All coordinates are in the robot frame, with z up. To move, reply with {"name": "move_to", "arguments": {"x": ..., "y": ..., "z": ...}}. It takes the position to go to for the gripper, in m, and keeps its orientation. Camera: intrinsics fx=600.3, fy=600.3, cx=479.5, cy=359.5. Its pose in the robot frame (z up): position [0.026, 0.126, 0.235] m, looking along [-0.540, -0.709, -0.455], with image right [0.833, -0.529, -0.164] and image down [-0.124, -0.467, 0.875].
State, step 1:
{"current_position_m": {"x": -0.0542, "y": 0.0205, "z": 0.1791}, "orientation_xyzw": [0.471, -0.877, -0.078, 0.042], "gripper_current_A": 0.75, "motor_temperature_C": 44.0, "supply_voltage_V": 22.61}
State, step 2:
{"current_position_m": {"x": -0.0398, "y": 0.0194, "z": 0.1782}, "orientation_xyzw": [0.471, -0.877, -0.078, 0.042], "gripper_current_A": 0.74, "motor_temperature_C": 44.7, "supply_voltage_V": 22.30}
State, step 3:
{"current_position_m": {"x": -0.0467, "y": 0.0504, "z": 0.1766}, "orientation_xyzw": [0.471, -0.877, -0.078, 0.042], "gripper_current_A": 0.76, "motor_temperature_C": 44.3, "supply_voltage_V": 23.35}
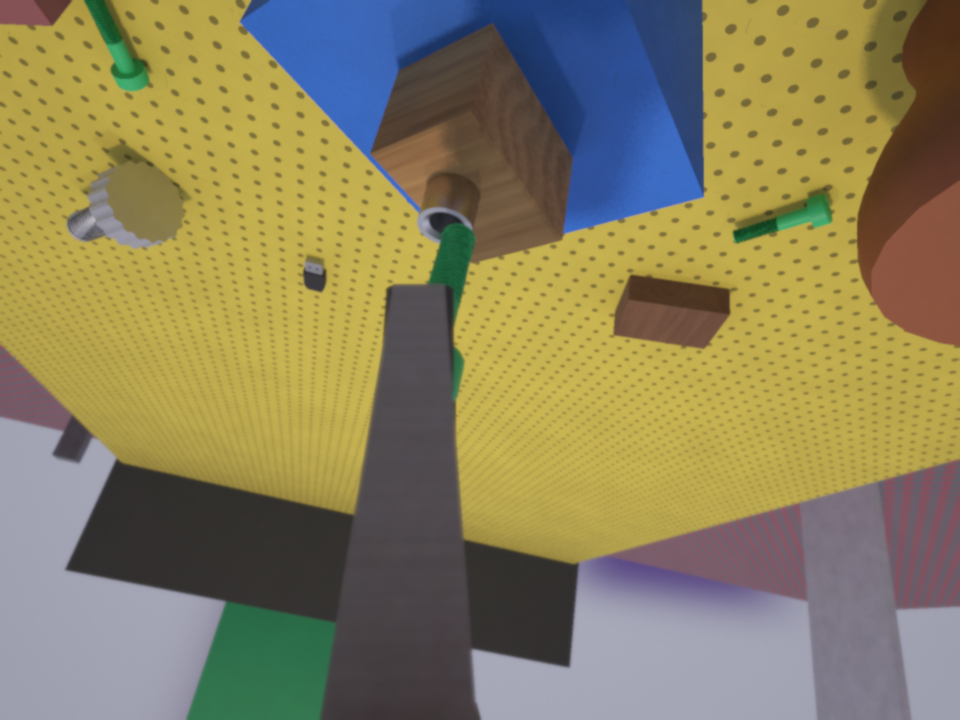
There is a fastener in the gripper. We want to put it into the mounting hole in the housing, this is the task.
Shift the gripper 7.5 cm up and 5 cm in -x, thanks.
{"name": "move_to", "arguments": {"x": -0.0967, "y": 0.0504, "z": 0.2516}}
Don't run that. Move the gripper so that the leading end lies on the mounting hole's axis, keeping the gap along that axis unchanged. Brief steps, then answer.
Now at {"x": -0.0467, "y": 0.0504, "z": 0.1766}
Move by {"x": -0.0057, "y": -0.0004, "z": 0.0000}
x: -0.0467 - 0.0057 = -0.0524
y: 0.0504 - 0.0004 = 0.0500
z: 0.1766 + 0.0000 = 0.1766
Answer: {"name": "move_to", "arguments": {"x": -0.0524, "y": 0.0500, "z": 0.1766}}
